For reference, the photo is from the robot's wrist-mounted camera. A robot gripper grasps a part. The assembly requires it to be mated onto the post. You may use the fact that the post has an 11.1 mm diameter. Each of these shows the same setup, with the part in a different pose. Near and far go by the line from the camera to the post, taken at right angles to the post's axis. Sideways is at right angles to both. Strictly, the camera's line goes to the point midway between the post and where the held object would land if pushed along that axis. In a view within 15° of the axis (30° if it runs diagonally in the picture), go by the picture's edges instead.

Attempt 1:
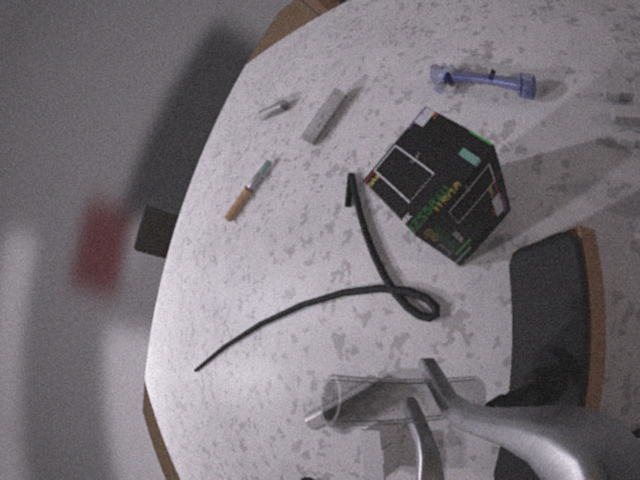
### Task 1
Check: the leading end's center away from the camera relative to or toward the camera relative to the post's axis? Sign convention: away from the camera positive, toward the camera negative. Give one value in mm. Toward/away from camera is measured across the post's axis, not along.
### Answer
5

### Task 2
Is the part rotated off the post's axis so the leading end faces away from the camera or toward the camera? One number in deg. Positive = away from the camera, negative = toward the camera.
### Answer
10
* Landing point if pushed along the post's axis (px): (477, 393)

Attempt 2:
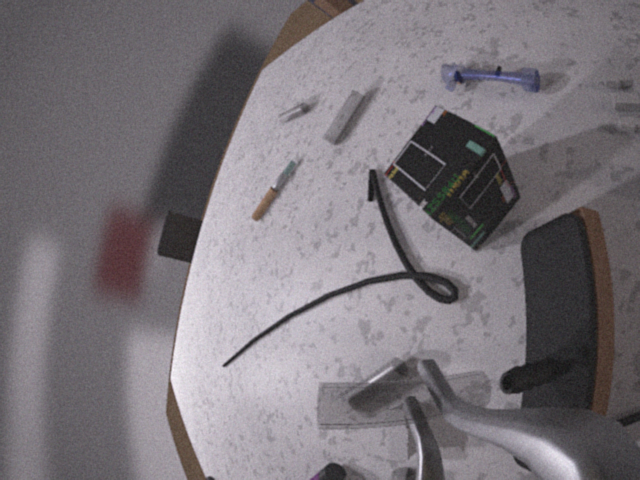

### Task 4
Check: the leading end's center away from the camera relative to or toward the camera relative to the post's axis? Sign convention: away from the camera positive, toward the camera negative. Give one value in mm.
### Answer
0

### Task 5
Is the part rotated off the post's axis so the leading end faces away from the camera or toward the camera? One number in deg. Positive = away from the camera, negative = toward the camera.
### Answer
0
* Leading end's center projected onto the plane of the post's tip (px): (506, 382)

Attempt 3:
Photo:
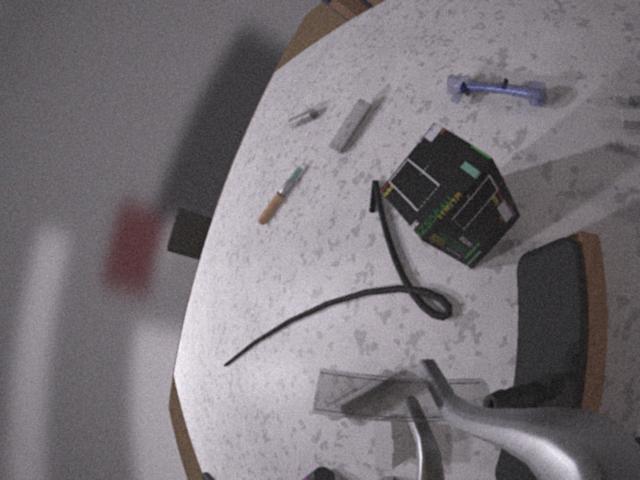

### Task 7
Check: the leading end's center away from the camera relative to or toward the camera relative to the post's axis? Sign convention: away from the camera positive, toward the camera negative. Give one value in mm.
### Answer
-6

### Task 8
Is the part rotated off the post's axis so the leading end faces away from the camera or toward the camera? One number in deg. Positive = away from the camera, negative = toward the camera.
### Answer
-1
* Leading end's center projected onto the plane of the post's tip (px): (498, 394)

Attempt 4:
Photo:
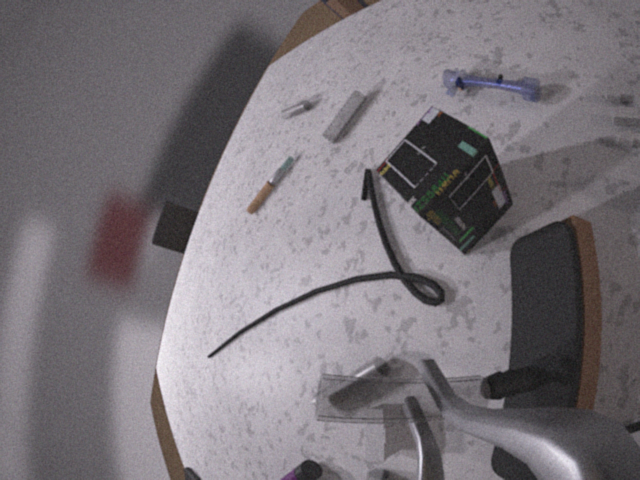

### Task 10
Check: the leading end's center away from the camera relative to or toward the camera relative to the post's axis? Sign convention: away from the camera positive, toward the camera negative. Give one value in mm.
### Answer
-2

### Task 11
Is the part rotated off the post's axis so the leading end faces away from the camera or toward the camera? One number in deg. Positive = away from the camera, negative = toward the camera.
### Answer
-2
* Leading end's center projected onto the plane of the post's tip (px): (490, 392)

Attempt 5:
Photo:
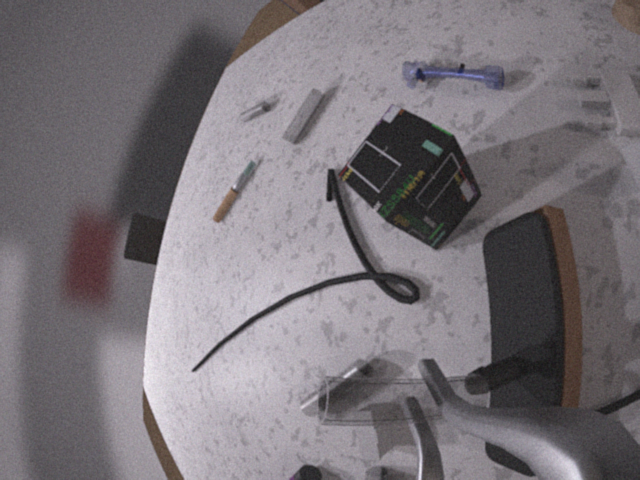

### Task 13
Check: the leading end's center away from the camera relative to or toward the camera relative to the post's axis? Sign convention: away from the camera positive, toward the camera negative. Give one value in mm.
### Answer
-3
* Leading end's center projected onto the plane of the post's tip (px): (479, 392)

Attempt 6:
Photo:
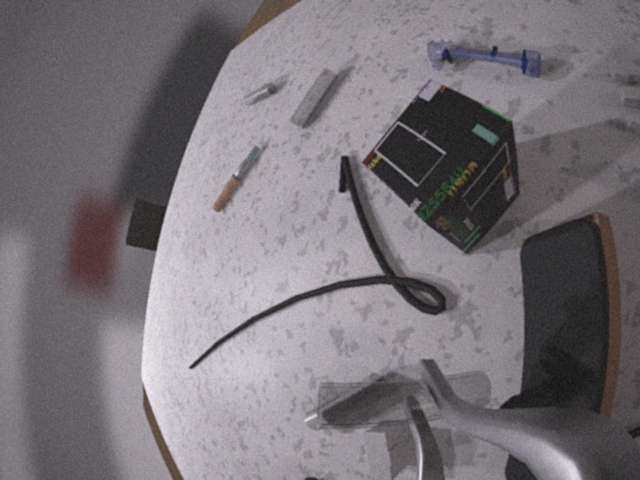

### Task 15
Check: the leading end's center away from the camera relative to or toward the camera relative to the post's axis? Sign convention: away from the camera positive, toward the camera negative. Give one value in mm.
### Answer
6

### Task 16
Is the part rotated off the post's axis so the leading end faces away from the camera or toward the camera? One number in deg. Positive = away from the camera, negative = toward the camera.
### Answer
-4
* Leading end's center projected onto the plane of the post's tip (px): (485, 387)

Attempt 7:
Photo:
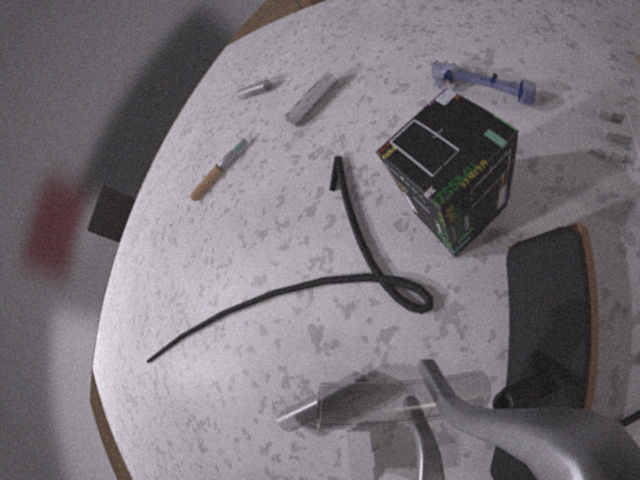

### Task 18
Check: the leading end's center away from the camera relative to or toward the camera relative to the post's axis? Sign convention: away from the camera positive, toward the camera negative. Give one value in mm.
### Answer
5

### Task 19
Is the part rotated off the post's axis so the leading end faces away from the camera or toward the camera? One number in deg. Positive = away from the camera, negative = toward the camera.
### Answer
-15
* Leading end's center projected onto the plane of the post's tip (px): (485, 388)

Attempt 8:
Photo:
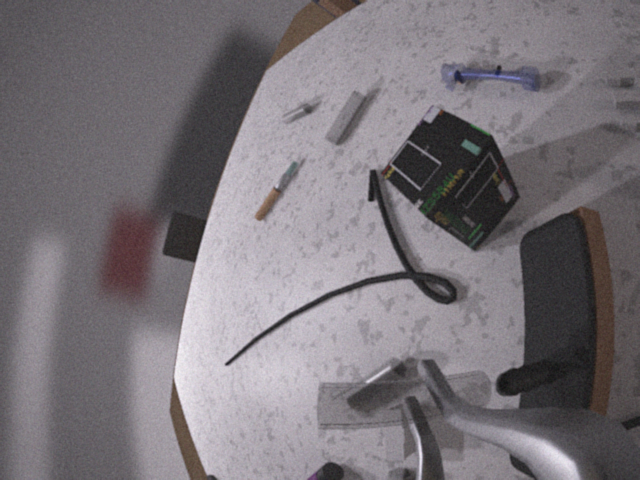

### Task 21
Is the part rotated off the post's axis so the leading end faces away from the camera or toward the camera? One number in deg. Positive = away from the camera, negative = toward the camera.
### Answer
1
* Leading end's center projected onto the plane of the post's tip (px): (502, 384)
